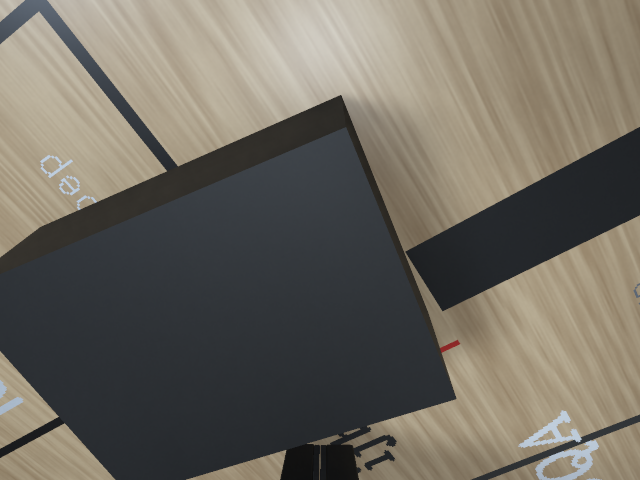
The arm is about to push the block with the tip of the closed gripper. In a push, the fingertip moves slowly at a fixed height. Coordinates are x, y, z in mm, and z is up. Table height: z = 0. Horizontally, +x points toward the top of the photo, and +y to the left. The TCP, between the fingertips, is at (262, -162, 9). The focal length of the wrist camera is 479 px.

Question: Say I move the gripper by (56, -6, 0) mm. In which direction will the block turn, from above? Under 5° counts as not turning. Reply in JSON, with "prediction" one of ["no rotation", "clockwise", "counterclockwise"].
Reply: {"prediction": "counterclockwise"}

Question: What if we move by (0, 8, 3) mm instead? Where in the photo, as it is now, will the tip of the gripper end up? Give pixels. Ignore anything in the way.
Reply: (288, 475)
